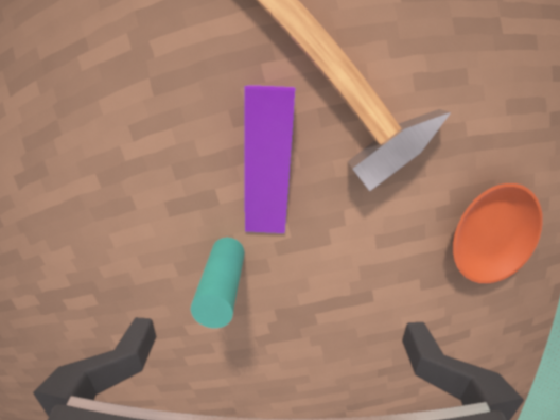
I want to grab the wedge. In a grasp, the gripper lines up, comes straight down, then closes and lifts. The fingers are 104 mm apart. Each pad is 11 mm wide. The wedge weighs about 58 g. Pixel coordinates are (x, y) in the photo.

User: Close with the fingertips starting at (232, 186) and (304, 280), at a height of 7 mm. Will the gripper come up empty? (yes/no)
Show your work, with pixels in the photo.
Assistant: Way in: clear.
The fingers overlap it by 4 mm from their tips.
They only catch its edge, so the first finger pushes it aside.
Answer: yes
